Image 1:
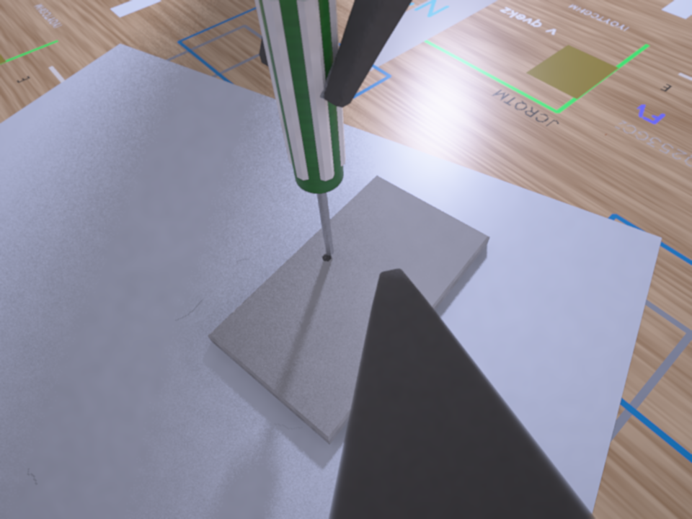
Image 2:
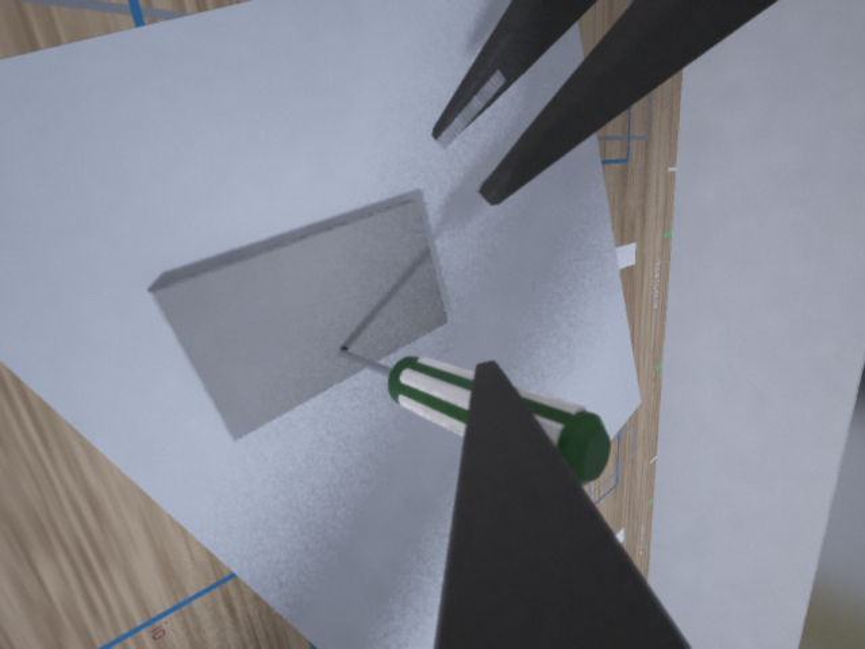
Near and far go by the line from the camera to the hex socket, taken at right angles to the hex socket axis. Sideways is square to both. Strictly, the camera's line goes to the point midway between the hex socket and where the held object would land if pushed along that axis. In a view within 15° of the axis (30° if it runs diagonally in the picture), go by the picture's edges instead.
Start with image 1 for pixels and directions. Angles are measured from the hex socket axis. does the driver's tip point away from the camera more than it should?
yes
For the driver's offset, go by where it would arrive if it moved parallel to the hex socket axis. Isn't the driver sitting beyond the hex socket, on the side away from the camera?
Yes
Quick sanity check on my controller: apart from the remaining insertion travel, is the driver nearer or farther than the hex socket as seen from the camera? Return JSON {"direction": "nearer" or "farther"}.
{"direction": "farther"}
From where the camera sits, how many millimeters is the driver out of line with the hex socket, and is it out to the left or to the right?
1.6 mm, to the right
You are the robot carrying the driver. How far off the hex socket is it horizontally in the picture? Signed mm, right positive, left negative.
+1.6 mm
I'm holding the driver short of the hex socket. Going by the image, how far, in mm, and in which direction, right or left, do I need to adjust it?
1.6 mm, left
